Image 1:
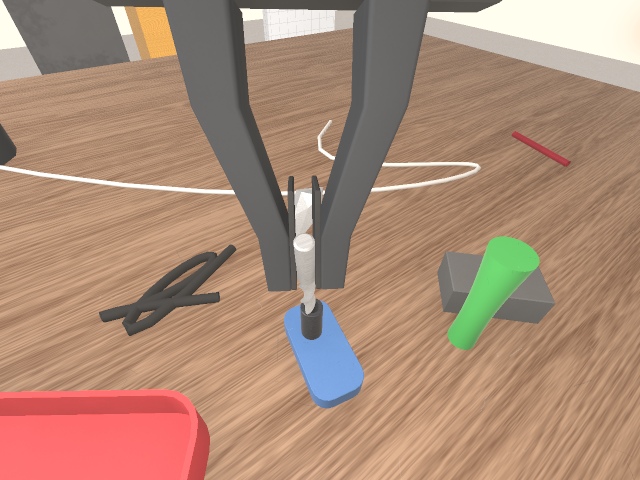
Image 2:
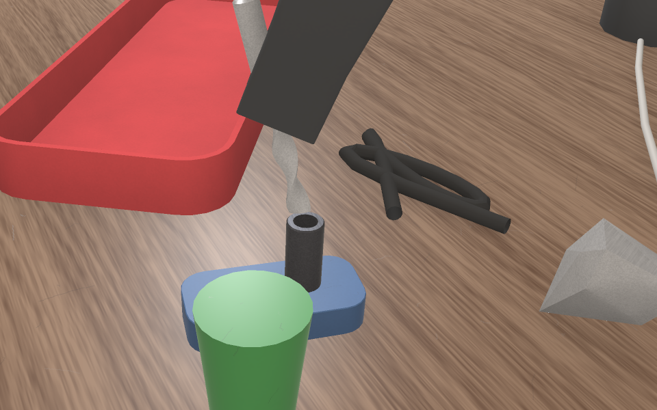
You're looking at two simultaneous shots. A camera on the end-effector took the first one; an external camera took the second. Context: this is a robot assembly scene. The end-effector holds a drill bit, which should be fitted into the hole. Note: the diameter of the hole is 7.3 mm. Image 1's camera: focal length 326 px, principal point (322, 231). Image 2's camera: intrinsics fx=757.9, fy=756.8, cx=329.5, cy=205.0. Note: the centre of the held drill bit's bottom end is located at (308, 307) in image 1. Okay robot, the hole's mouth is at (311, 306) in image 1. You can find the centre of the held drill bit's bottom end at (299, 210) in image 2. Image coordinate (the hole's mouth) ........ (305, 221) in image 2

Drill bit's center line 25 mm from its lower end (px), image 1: (307, 287)
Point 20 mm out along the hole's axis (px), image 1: (311, 281)
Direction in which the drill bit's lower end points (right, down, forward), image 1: [-0.01, 0.53, 0.85]
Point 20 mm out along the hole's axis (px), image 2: (308, 160)
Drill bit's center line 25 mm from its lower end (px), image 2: (280, 133)
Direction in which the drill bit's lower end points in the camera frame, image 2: [0.20, 0.85, 0.48]
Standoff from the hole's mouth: 2.3 mm
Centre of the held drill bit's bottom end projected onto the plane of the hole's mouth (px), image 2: (299, 217)
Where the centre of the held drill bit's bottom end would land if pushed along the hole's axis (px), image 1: (308, 310)
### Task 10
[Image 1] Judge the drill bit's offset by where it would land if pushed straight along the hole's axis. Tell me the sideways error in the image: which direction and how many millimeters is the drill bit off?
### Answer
Left, 1.6 mm
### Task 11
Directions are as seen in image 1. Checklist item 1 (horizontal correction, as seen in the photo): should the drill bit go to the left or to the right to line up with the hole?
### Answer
Right
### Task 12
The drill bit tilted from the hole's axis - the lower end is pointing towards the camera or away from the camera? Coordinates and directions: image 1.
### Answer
Away
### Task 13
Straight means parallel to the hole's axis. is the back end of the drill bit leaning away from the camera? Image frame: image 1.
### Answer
no
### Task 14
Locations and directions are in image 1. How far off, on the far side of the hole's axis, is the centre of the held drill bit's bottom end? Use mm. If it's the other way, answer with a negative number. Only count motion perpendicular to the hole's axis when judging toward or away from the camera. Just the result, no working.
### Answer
-2.0
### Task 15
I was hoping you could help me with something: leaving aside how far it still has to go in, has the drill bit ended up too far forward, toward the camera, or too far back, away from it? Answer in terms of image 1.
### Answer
forward
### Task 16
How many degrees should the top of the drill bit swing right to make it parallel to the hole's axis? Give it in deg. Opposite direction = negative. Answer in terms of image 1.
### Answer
0.9
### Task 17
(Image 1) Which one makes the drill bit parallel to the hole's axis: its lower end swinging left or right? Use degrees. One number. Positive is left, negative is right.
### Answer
0.9
